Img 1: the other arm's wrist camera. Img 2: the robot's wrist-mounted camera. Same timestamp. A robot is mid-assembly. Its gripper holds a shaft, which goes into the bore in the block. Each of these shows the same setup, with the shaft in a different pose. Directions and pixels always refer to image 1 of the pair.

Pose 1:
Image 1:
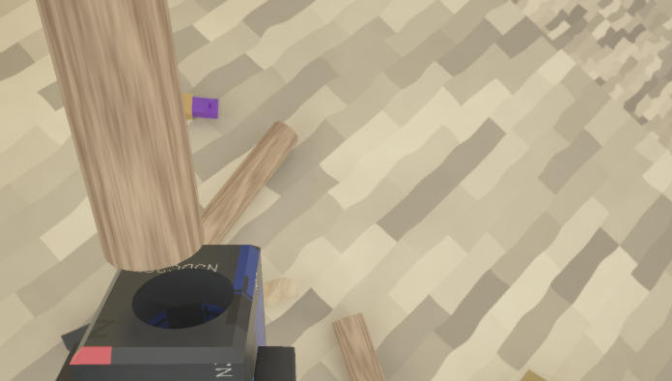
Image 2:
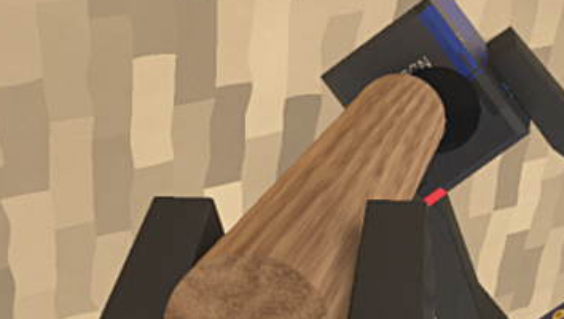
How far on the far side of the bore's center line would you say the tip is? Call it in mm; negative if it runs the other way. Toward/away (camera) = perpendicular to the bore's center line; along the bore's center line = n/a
+6.1

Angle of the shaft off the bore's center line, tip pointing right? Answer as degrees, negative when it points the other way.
+2.0

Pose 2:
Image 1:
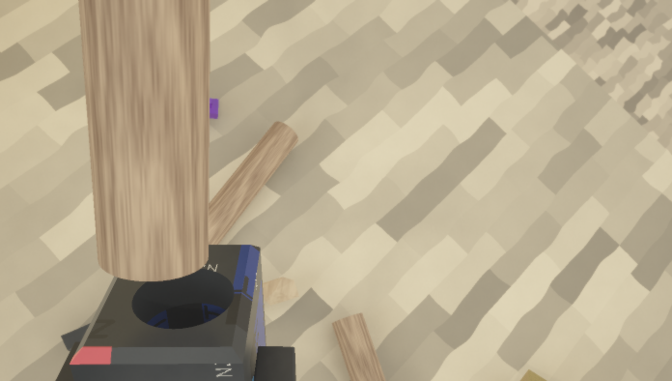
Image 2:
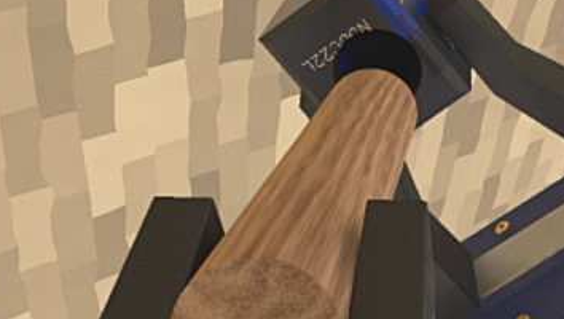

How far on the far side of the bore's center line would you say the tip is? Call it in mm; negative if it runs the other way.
-3.1

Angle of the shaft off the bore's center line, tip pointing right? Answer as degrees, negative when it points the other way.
-6.6

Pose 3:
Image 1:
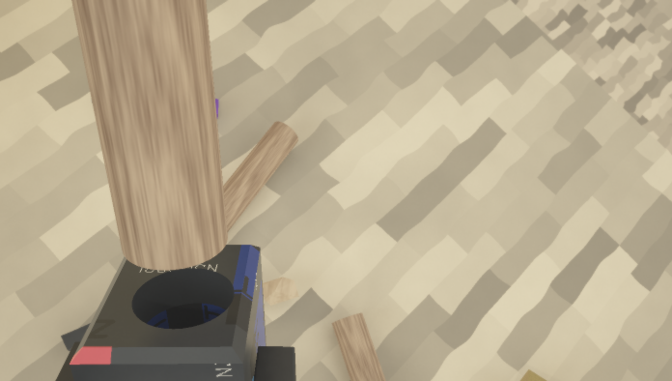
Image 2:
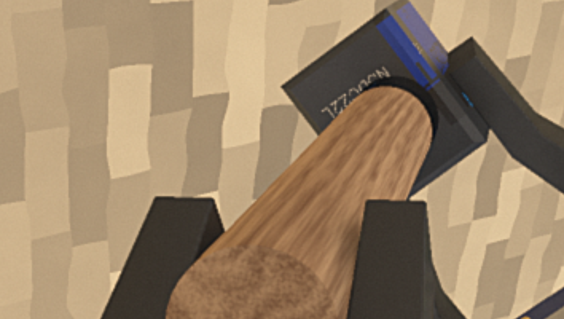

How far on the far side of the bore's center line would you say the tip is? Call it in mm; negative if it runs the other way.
0.0

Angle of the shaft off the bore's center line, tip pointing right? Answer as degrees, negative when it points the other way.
0.0

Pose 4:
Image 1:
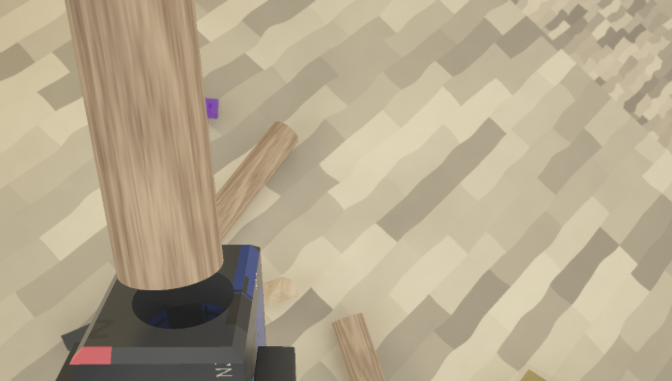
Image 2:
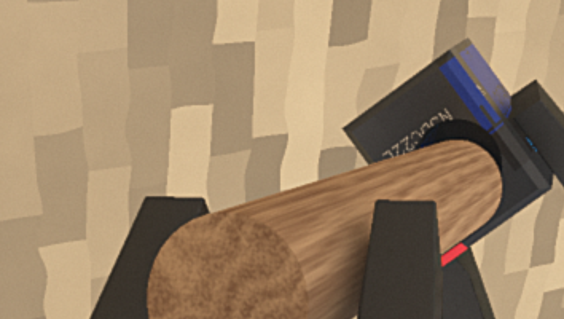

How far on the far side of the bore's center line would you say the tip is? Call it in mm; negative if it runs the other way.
-2.9
